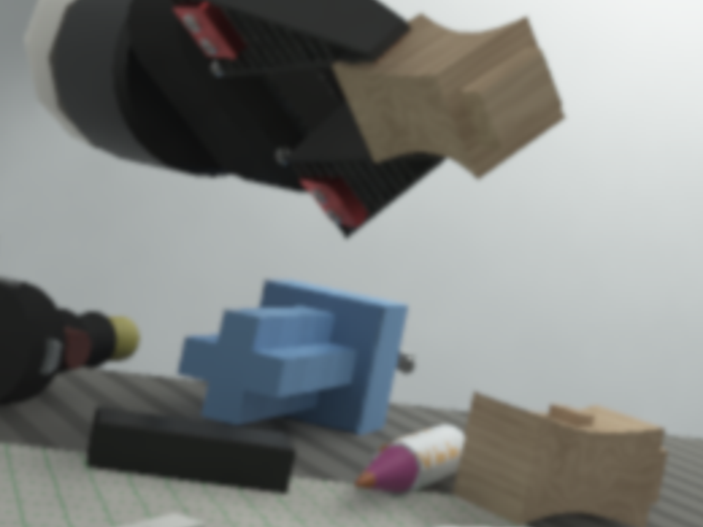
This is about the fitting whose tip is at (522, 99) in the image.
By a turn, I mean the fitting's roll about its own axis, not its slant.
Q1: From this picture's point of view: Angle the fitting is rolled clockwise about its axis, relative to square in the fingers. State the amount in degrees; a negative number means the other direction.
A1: +11.4
